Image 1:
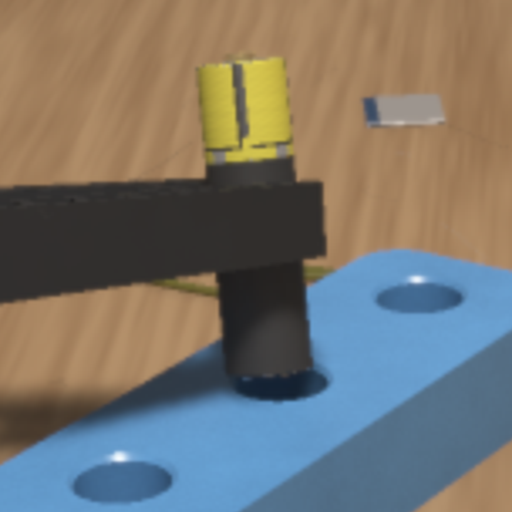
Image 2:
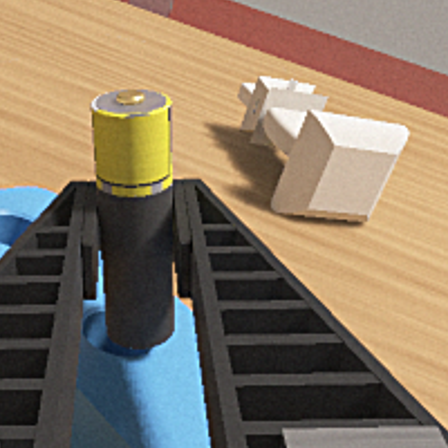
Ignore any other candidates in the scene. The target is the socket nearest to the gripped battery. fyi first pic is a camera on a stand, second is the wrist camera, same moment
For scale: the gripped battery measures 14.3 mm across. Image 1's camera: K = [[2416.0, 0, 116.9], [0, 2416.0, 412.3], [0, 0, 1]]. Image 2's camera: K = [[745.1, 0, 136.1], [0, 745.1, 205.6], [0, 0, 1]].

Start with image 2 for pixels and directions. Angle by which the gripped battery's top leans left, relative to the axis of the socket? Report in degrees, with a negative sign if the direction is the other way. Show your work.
Tip at (140, 329)
50 mm back along its center line: (130, 100)
If it were straight, that would be at (214, 111)
The difference has a component of 82.6 px left
At about 5.62 px/mm, that's 82.6 / 5.62 = 14.7 mm
Its top leans asin(14.7 / 50) = 17° that way, so its tip points right
Final answer: 17
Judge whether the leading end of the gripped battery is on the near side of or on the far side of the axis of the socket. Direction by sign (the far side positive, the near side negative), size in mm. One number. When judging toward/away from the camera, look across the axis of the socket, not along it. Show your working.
Image 2: tip at (140, 329), socket at (118, 330)
Image 1: tip at (269, 371), socket at (281, 379)
Let g be the gap along the axis, d the offset away from image 2's camera, and s the offset to the right in image 2
s ≈ 4.4 mm
In image 2 it looks 1.6 mm out along the axis: 0.8 g + 0.59 d - 0.01 s = 1.6
In image 1 it looks -1.9 mm across the axis (right is positive): 1.0 d + 0.03 s = -1.9
Solving: g = 3.6 mm, d = -2.0 mm
Final answer: -2.0
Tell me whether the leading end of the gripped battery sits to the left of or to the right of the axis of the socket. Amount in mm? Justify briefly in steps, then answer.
Tip at (140, 329), socket at (118, 330)
Gap along the axis ≈ 3.5 mm
Pushed straight in, it lands at (135, 342)
Its miss has a component of 20.6 px right
Scale that way ≈ 4.72 px/mm
Offset = 20.6 / 4.72 = 4.4 mm
Final answer: right, 4.4 mm
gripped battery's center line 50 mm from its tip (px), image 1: (240, 61)
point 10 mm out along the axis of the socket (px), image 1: (279, 323)
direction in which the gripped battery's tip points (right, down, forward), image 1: [0.10, 0.99, 0.14]
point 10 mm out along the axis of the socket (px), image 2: (130, 292)
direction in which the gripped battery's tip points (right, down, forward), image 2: [0.04, 0.89, 0.46]
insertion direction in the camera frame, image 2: [-0.26, 0.85, 0.45]
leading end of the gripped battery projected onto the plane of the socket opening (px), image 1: (270, 391)
